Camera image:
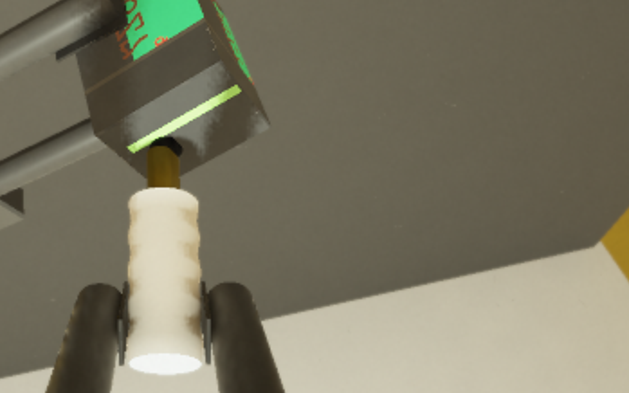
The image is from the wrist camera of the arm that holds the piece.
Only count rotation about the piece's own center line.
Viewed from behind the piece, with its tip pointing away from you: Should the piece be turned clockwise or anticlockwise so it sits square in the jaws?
Clockwise
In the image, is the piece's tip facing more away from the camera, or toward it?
Away
